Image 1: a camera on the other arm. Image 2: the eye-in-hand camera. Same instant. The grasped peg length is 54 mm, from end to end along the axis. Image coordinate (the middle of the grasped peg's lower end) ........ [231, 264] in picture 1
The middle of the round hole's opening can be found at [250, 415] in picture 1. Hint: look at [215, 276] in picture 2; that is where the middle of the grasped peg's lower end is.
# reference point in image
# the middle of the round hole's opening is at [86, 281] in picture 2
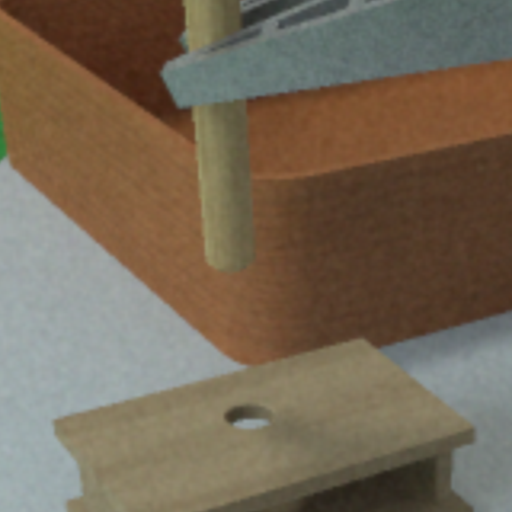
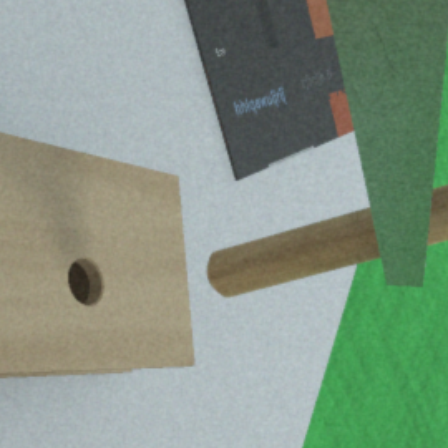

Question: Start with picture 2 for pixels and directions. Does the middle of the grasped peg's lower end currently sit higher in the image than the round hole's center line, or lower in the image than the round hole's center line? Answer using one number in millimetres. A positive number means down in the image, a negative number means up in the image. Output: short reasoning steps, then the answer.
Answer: Leading end at [215, 276], round hole at [86, 281]
Gap along the axis ≈ 25.2 mm
Pushed straight in, it lands at [90, 294]
Its miss has a component of 12.9 px down in the image
Scale that way ≈ 6.17 px/mm
Offset = 12.9 / 6.17 = 2.1 mm
Final answer: 2.1

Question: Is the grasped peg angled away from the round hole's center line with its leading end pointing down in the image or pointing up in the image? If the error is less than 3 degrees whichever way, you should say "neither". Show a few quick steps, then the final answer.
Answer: Leading end at [215, 276]
30 mm back along its center line: [391, 227]
If it were straight, that would be at [390, 251]
The difference has a component of 23.2 px up in the image
At about 7.18 px/mm, that's 23.2 / 7.18 = 3.2 mm
Its tail end leans asin(3.2 / 30) = 6° that way, so its leading end points down in the image
Final answer: Down

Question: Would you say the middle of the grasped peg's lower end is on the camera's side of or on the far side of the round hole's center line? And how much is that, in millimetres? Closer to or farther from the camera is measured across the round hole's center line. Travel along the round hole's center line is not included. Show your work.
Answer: Picture 2: leading end at [215, 276], round hole at [86, 281]
Picture 1: leading end at [231, 264], round hole at [250, 415]
Let g be the gap along the axis, d the offset away from picture 2's camera, and s the offset downward in picture 2
s ≈ 2.1 mm
In picture 2 it looks 18.9 mm out along the axis: 0.74 g + 0.67 d - 0.01 s = 18.9
In picture 1 it looks 22.7 mm out along the axis: 0.87 g - 0.27 d + 0.41 s = 22.7
Solving: g = 25.2 mm, d = 0.4 mm
Final answer: 0.4 mm to the far side

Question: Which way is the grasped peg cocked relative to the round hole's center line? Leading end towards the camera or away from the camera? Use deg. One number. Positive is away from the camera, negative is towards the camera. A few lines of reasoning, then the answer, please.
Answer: If it were straight, the grasped peg would be seen about 55° from end-on
It's seen about 59° from end-on
Its tail end leans 59 - 55 = 4° away from the camera, so its leading end points towards the camera
Final answer: -4
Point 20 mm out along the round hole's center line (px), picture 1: [242, 300]
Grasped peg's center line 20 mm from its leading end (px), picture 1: [222, 141]
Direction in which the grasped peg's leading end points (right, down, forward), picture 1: [-0.05, 0.74, 0.67]
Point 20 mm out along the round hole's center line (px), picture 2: [184, 267]
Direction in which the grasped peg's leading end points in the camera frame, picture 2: [-0.91, 0.17, 0.38]
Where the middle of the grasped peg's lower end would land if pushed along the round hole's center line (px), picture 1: [241, 410]
